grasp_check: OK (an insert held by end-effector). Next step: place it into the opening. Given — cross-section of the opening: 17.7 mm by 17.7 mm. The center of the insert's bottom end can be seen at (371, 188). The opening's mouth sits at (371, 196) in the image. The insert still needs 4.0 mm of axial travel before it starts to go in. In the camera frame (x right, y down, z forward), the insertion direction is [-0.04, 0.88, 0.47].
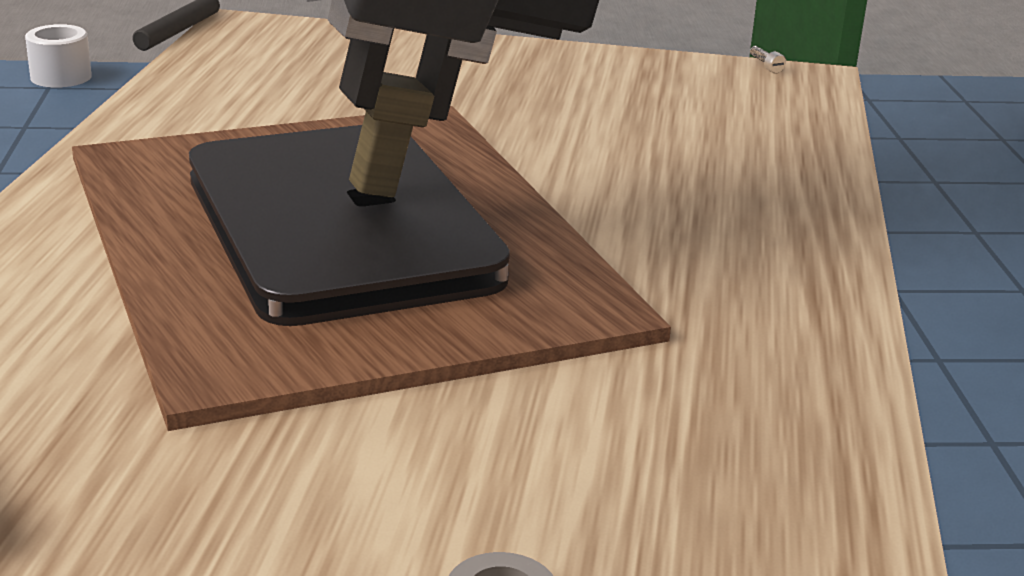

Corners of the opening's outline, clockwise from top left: (344, 190), (384, 185), (397, 202), (357, 207)
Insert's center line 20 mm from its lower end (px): (383, 143)
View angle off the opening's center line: 65°
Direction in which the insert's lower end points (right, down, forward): [-0.27, 0.90, 0.34]
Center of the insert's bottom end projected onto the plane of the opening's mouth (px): (371, 197)

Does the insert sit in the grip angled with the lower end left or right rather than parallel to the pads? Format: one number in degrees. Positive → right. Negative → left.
0

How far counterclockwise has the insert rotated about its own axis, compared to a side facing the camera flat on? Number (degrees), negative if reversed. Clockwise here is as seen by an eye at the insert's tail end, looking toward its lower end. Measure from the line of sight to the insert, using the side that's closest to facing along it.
22

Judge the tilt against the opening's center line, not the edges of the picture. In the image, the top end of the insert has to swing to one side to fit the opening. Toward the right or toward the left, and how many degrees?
Toward the left, 14°

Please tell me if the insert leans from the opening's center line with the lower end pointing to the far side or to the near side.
Near side
